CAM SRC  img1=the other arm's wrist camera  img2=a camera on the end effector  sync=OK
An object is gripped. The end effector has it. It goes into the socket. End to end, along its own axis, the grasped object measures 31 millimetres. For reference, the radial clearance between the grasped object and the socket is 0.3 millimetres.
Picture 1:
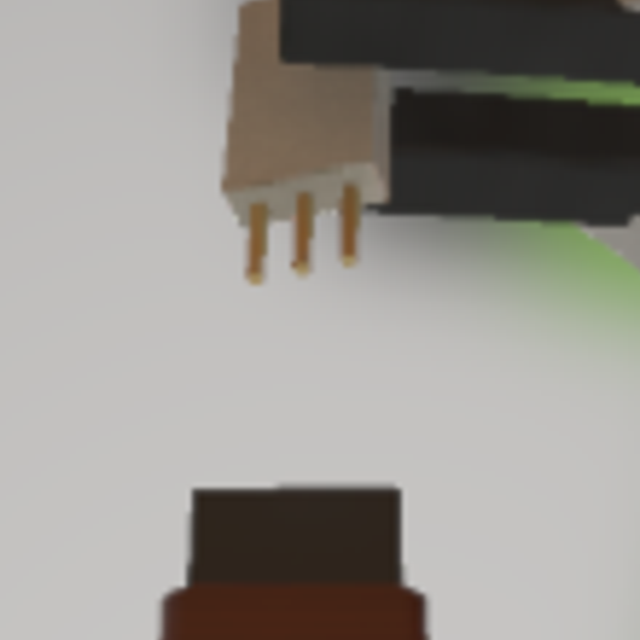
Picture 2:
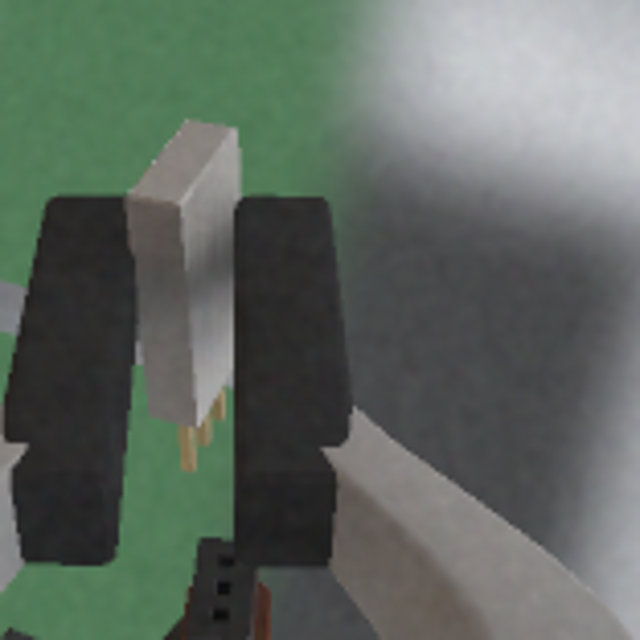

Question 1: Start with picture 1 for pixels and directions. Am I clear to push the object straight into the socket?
Not yet. Turn the object 17.0° anticlockwise, as seen from its rear end. Shift the object 0.1 cm further from the camera. Then push it straight in.

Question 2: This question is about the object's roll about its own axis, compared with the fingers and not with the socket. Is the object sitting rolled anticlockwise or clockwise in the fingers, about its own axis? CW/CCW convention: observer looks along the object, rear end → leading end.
clockwise
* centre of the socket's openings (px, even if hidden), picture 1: (297, 516)
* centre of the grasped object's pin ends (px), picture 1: (301, 270)
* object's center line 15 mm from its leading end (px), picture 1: (309, 130)
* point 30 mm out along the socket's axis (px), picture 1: (304, 198)
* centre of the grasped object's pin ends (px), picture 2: (204, 441)
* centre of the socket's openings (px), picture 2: (222, 587)
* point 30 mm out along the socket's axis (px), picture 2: (216, 368)
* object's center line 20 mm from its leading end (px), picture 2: (191, 269)
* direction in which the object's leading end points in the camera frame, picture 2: [0.05, 0.75, 0.66]
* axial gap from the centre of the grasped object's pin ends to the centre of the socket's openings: 2.1 cm
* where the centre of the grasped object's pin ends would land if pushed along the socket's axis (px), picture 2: (210, 586)
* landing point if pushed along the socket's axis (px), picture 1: (296, 504)
